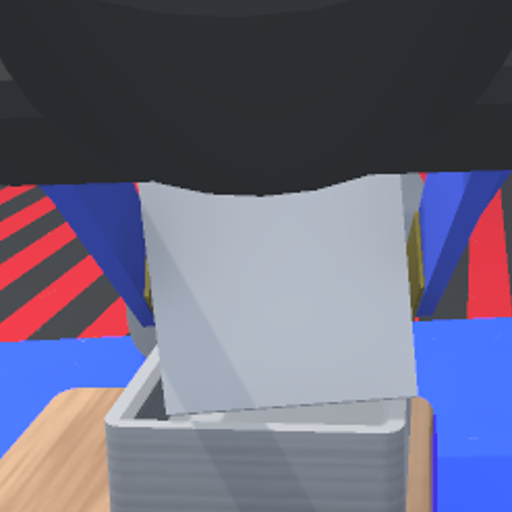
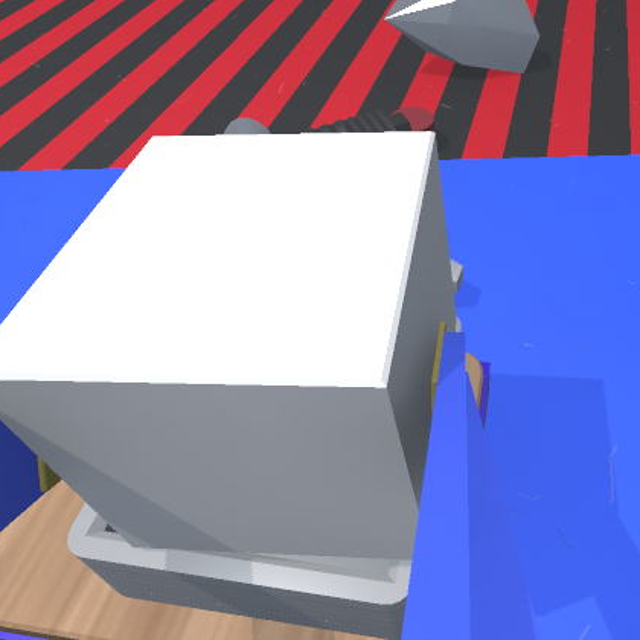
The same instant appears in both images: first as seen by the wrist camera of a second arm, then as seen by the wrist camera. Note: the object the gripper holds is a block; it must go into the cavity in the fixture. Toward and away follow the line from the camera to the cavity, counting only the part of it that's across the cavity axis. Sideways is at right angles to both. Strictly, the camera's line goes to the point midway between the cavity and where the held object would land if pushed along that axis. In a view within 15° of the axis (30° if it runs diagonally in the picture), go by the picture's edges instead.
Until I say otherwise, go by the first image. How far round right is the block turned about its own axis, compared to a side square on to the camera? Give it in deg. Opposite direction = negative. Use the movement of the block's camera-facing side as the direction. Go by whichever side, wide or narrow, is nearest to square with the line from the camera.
-6

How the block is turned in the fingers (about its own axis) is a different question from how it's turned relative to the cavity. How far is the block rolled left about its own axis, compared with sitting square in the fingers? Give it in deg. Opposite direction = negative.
+4

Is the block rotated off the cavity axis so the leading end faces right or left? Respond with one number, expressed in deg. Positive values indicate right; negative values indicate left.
+4

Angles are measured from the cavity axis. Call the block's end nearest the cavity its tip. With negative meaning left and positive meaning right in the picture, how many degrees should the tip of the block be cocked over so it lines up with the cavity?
-4°

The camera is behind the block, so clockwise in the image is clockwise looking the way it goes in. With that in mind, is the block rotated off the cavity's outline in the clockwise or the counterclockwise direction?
It's rotated off in the counterclockwise direction.

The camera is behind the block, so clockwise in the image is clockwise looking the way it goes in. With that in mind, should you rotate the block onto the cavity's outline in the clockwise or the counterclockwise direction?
Rotate it in the clockwise direction.

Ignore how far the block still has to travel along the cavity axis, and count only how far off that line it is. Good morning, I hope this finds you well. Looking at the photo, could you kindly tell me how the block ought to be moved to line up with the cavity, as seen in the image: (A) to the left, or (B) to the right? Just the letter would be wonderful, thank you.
A

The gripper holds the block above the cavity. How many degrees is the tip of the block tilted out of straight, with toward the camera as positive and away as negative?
+2°

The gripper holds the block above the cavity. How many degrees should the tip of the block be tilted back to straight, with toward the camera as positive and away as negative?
-2°

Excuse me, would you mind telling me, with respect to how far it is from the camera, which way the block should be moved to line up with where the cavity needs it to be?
Farther from the camera

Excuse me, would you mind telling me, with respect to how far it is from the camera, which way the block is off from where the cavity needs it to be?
Too near the camera

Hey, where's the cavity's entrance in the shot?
(273, 369)

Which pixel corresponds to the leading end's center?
(299, 361)

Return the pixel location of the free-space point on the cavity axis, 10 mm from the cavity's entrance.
(272, 333)

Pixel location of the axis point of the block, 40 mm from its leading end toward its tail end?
(284, 213)

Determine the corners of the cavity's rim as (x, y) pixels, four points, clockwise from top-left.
(188, 327), (390, 330), (380, 421), (129, 415)

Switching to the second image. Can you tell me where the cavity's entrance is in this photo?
(291, 414)

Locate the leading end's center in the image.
(317, 418)

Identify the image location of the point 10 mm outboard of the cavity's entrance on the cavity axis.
(283, 390)

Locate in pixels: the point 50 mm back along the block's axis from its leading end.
(253, 262)

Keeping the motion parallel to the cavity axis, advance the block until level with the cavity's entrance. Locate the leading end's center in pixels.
(319, 424)

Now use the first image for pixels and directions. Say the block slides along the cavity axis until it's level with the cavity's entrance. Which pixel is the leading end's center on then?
(299, 372)

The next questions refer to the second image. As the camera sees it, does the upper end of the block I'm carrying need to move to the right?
Yes

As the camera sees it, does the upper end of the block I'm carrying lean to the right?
No

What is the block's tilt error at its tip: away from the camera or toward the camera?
The tip is off by 3° toward the camera.

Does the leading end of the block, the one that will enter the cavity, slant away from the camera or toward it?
toward

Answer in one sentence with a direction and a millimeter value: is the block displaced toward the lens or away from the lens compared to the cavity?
It is displaced 5.5 mm toward the lens.
